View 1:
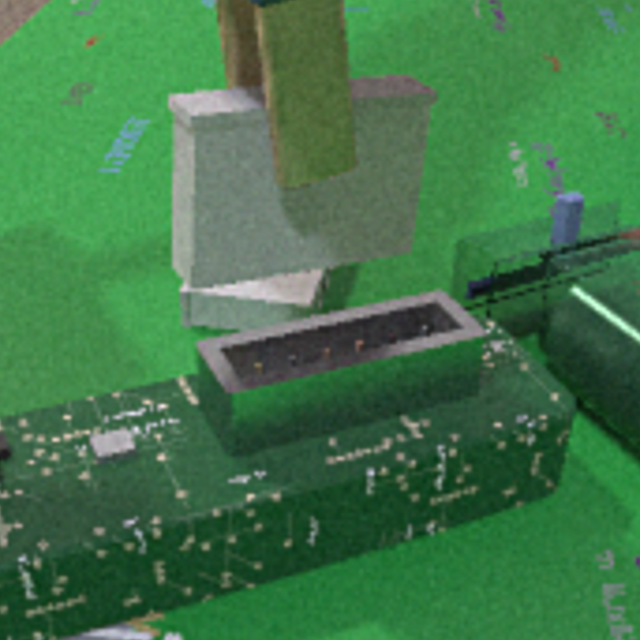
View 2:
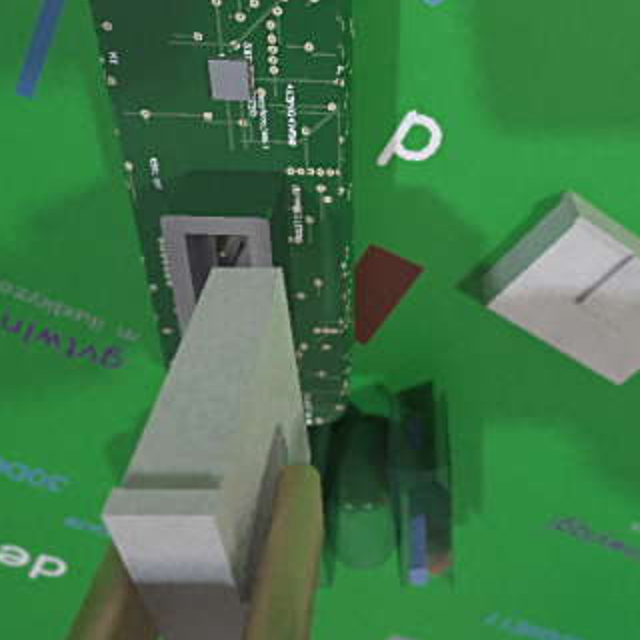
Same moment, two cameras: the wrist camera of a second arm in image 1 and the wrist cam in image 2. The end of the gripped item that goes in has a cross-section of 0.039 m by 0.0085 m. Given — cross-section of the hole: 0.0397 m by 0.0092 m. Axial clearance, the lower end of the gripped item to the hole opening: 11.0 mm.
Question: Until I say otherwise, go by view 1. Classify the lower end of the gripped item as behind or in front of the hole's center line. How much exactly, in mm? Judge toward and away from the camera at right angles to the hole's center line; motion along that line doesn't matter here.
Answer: behind, 6 mm

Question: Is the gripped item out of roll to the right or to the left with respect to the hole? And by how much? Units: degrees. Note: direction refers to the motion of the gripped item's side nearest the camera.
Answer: right, 3 degrees

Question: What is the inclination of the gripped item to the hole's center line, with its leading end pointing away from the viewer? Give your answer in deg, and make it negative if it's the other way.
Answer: -1

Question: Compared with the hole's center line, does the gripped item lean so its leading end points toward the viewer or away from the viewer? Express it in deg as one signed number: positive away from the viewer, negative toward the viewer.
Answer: -1

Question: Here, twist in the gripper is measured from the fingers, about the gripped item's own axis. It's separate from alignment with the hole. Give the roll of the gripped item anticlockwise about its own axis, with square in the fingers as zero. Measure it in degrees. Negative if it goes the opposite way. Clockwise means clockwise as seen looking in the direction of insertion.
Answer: 0

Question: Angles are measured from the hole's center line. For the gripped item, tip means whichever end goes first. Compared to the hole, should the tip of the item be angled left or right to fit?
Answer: Right.

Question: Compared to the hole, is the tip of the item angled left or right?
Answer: Left.
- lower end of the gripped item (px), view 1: (294, 259)
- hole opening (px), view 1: (344, 337)
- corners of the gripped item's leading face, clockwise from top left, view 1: (171, 266), (385, 232), (411, 254), (191, 292)
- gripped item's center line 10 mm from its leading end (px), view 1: (299, 203)
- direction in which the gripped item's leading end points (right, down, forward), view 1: [-0.06, 0.82, 0.58]
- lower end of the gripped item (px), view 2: (267, 370)
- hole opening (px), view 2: (229, 335)
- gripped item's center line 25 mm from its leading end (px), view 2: (213, 585)
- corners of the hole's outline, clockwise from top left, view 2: (184, 233), (248, 235), (267, 418), (214, 417)
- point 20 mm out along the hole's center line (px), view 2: (187, 456)
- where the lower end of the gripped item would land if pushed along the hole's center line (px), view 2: (282, 311)
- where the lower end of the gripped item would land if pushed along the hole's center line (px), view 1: (293, 317)
